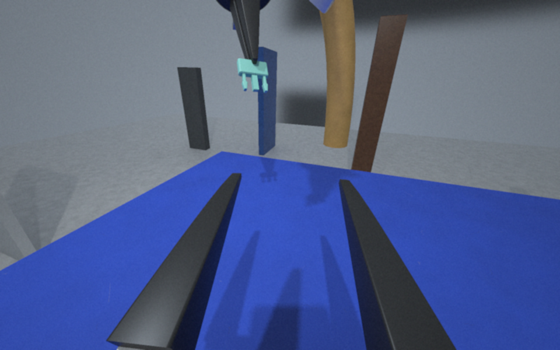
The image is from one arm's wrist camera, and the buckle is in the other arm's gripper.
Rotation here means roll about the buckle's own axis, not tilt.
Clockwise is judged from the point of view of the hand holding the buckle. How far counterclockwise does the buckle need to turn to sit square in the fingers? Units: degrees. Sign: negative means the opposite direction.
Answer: -7
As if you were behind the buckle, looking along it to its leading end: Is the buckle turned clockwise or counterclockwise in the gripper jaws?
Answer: counterclockwise
